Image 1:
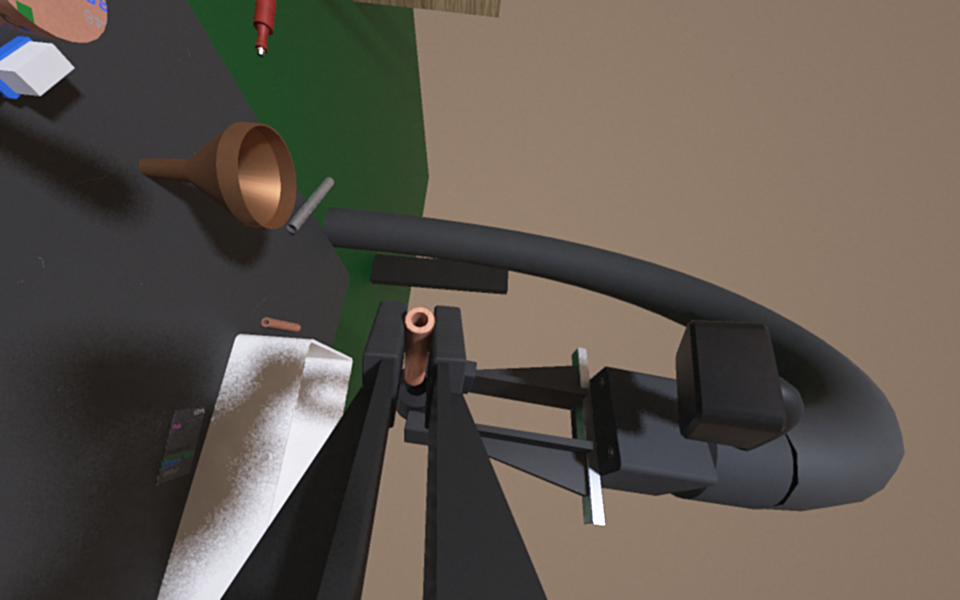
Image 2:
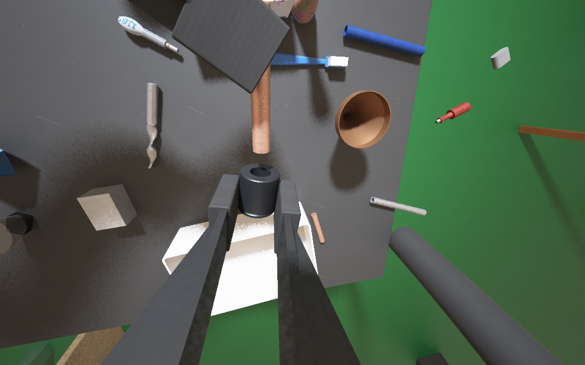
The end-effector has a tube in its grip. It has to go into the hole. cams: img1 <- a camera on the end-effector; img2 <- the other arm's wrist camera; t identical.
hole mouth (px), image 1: [417, 384]
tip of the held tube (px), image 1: [414, 375]
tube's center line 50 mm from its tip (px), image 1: [418, 330]
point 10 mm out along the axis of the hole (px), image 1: [418, 376]
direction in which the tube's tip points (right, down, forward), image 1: [-0.20, 0.48, 0.85]
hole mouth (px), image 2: [260, 171]
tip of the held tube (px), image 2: [261, 150]
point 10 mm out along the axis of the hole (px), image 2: [262, 154]
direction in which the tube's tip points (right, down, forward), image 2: [-0.06, 0.86, 0.50]
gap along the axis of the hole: 11.6 mm
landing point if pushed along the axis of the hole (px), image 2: [259, 170]
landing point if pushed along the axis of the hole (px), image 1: [413, 385]
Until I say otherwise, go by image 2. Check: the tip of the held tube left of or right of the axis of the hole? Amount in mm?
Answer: left, 0.6 mm
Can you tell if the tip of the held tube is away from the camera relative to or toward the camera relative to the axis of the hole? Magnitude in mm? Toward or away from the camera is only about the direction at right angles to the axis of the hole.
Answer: away, 1.6 mm
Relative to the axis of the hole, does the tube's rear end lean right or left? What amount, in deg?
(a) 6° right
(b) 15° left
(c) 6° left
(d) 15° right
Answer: c
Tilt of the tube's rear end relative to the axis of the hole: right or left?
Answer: left
